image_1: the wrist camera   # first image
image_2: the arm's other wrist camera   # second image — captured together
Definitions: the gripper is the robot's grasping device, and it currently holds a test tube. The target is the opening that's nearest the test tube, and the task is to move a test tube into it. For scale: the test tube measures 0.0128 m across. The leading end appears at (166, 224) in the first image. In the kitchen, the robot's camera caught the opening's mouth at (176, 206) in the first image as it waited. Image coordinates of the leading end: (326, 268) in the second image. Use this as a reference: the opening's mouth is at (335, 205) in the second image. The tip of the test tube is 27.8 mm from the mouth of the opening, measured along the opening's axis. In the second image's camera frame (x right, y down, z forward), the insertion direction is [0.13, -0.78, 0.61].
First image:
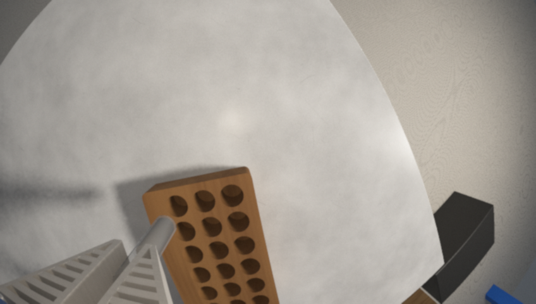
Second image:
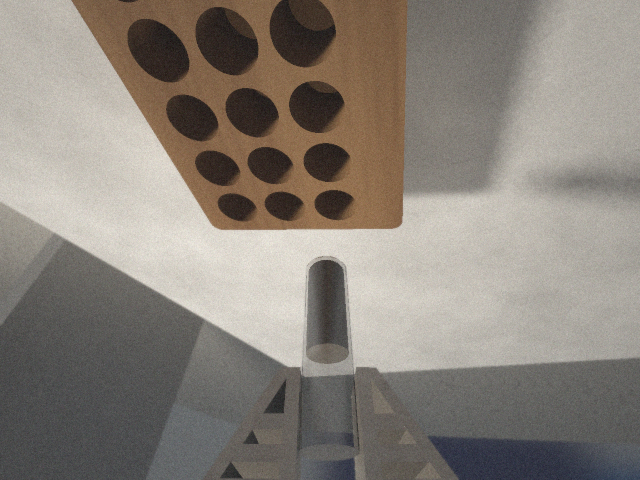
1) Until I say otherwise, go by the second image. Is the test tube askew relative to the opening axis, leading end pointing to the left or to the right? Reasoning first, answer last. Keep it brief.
Leading end at (326, 268)
50 mm back along its center line: (329, 450)
If it were straight, that would be at (298, 453)
The difference has a component of 28.8 px to the right
At about 4.62 px/mm, that's 28.8 / 4.62 = 6.2 mm
Its rear end leans asin(6.2 / 50) = 7° that way, so its leading end points to the left
Final answer: left

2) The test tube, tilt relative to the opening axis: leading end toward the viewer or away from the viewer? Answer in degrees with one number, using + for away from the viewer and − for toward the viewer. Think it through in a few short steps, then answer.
If it were straight, the test tube would be seen about 57° from end-on
It's seen about 50° from end-on
Its rear end leans 57 - 50 = 7° toward the viewer, so its leading end points away from the viewer
Final answer: 7

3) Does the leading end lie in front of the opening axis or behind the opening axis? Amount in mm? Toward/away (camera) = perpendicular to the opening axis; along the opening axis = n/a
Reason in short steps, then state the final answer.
The second image: leading end at (326, 268), opening at (335, 205)
The first image: leading end at (166, 224), opening at (176, 206)
Let g be the gap along the axis, d the offset away from the second image's camera, and s the offset to the right in the second image
s ≈ -0.1 mm
In the second image it looks 19.7 mm out along the axis: 0.72 g + 0.69 d = 19.7
In the first image it looks 12.0 mm out along the axis: 0.42 g - 0.76 d + 0.5 s = 12.0
Solving: g = 27.8 mm, d = -0.5 mm
Final answer: 0.5 mm in front
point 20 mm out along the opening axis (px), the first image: (169, 217)
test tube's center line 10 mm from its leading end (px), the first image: (159, 233)
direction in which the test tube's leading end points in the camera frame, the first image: [-0.02, -0.26, 0.96]
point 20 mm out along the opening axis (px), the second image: (329, 249)
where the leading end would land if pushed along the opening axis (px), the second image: (335, 204)
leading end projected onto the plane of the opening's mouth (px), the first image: (176, 207)
